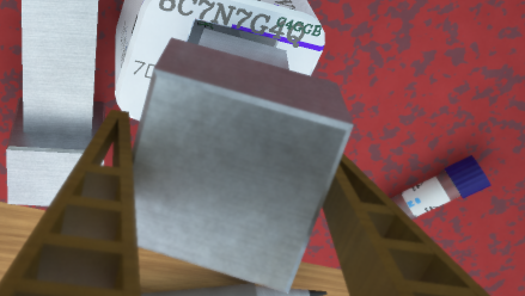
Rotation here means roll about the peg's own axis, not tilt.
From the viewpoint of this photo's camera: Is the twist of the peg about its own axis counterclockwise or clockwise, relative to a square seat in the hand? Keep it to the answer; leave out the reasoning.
clockwise

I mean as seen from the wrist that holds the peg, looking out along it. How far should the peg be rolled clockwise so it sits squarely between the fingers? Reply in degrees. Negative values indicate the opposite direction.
-3

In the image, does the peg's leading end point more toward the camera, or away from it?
away
